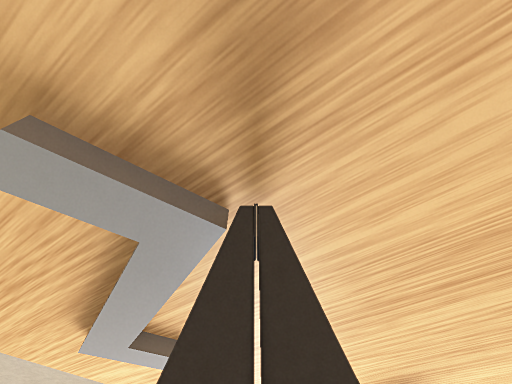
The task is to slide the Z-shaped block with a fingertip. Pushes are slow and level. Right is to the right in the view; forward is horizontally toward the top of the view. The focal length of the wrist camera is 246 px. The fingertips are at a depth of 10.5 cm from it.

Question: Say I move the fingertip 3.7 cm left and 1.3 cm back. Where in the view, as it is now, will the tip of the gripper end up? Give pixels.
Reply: (175, 237)

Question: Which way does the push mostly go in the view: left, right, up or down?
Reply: left

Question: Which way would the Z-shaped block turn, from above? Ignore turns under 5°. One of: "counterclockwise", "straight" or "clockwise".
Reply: counterclockwise

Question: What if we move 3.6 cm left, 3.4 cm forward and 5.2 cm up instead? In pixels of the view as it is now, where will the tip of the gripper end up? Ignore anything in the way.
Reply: (48, 277)

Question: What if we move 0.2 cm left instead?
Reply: (251, 216)

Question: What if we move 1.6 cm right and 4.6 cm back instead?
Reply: (286, 278)
